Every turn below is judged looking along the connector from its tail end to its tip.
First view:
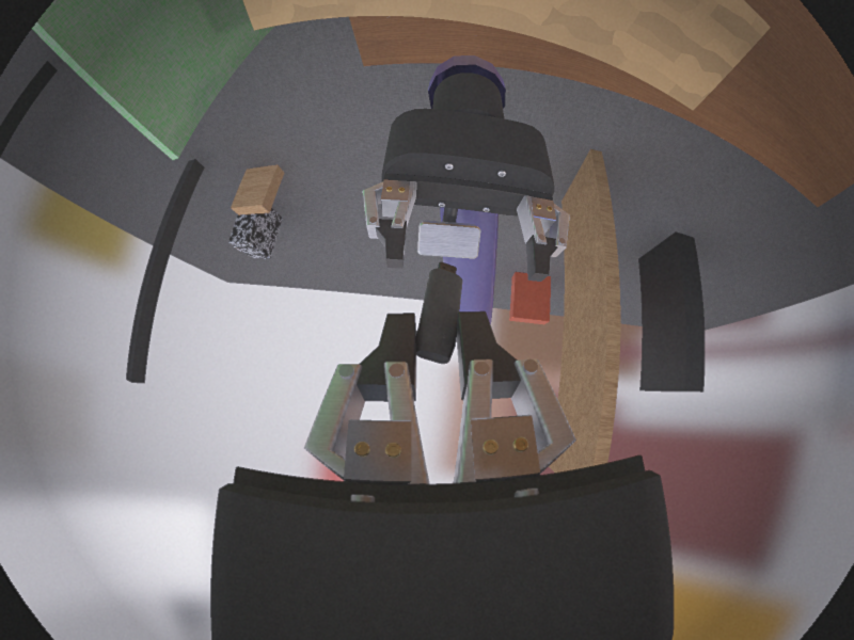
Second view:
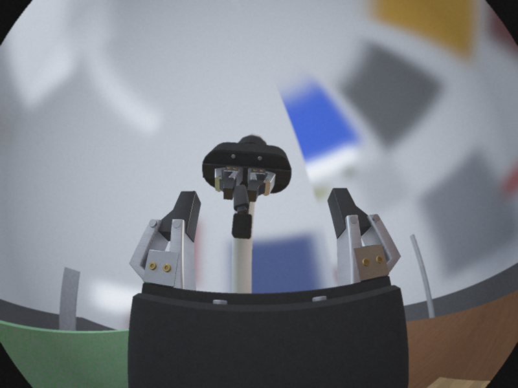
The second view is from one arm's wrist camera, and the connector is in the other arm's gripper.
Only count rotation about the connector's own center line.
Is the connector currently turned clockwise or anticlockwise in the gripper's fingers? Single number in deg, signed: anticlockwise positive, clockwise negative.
-19
